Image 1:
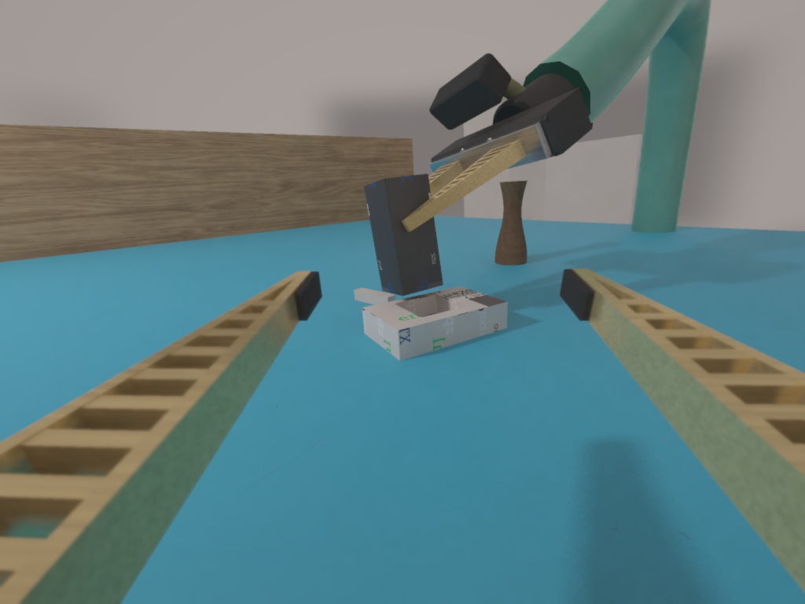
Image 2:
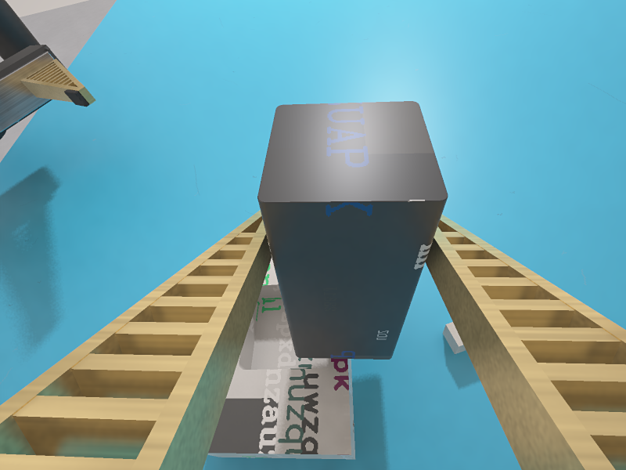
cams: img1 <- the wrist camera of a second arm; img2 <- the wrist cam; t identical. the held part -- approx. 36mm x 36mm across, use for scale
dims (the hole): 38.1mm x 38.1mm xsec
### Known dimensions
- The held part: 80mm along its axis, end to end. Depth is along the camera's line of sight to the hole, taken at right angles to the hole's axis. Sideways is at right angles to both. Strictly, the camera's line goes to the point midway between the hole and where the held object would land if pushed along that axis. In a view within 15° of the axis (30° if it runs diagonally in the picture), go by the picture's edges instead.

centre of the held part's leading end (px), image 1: [412, 288]
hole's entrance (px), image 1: [429, 304]
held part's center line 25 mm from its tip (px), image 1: [407, 256]
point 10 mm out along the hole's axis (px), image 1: [429, 291]
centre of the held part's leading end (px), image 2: [342, 314]
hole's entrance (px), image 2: [286, 322]
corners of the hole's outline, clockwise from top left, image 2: [250, 286], [330, 281], [331, 367], [237, 370]
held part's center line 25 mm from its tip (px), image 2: [343, 280]
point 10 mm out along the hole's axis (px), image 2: [281, 313]
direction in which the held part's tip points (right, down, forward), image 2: [0.05, 0.64, 0.76]
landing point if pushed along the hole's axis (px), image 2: [344, 321]
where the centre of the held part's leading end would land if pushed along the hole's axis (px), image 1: [412, 297]
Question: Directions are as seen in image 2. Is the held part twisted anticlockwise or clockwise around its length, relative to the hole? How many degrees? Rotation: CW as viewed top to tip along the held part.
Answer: 1 deg clockwise
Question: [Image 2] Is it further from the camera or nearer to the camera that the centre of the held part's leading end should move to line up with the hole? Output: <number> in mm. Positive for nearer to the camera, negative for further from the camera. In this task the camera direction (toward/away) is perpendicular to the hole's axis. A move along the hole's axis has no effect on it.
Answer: -9.6
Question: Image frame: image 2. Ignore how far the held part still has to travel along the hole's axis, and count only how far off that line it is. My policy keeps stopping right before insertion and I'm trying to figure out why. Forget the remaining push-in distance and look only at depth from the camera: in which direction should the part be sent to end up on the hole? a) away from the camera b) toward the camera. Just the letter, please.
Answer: a
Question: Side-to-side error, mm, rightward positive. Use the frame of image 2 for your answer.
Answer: 22.8 mm
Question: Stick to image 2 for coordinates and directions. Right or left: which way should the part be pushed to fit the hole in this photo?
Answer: It should be pushed to the left.
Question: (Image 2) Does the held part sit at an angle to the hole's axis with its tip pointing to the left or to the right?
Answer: left
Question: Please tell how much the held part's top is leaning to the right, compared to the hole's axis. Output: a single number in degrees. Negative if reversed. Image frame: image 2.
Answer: 7
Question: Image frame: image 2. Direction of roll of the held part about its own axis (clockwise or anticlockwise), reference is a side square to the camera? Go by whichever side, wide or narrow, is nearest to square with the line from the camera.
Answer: anticlockwise
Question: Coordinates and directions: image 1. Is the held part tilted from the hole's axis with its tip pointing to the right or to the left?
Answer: right
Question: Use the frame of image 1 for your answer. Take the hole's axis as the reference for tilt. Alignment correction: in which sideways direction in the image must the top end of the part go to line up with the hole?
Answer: Right
